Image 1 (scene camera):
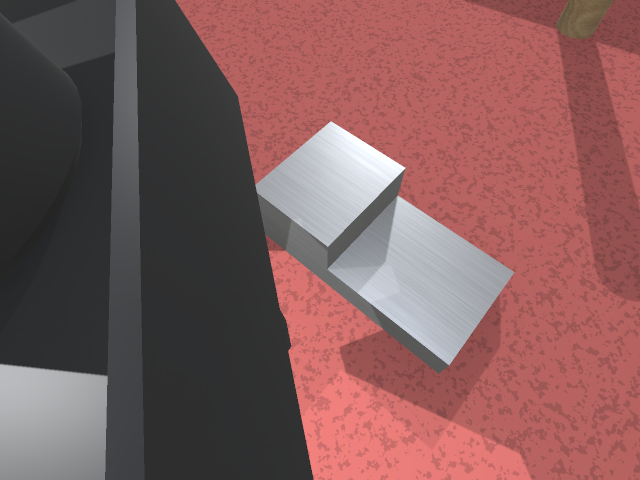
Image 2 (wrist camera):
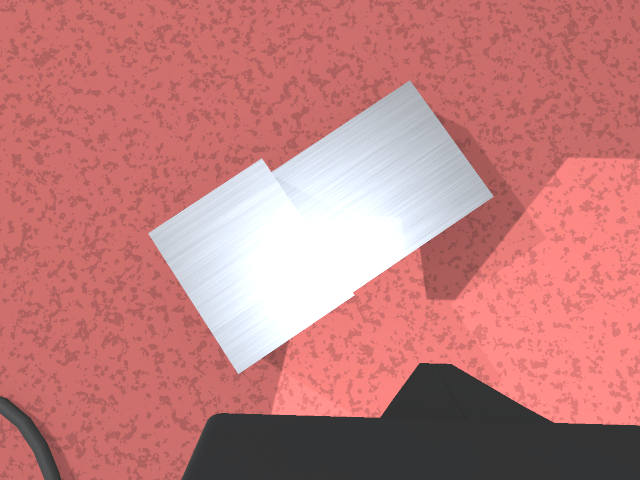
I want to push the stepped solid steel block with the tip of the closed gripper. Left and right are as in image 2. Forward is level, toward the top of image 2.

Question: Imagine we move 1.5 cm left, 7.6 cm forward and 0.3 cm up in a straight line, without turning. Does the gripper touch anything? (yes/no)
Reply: no
